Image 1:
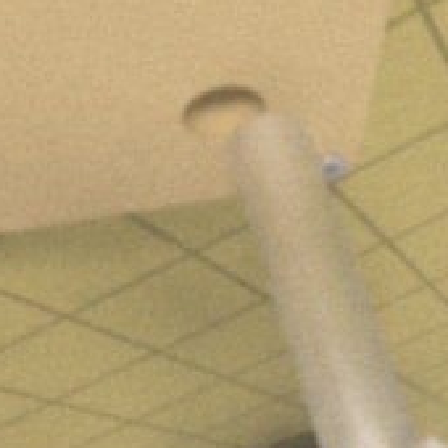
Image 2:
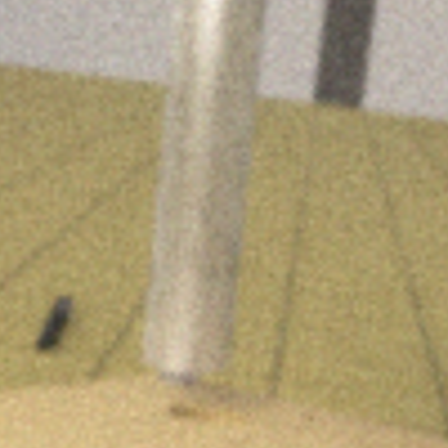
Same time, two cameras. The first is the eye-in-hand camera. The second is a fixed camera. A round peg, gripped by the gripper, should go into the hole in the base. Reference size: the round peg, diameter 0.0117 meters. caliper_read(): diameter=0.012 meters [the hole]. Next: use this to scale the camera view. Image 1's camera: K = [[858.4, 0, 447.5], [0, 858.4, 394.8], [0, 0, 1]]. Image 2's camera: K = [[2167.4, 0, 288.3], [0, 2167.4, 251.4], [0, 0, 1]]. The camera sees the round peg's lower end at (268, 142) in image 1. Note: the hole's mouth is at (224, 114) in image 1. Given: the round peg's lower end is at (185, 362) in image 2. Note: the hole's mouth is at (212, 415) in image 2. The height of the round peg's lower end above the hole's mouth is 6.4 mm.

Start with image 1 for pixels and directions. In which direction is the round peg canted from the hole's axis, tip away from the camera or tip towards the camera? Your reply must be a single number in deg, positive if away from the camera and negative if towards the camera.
3

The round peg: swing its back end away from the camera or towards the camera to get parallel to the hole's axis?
Away

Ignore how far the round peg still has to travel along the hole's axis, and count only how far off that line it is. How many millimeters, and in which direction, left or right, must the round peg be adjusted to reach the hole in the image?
5 mm, left
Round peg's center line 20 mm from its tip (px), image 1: (307, 259)
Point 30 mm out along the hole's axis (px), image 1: (282, 297)
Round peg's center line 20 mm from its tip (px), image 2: (200, 215)
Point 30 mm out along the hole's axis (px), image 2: (239, 193)
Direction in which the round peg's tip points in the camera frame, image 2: [-0.10, 0.98, 0.16]
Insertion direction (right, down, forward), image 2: [-0.12, 0.99, 0.11]
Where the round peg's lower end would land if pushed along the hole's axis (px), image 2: (179, 409)
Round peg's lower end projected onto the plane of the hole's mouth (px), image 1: (256, 106)
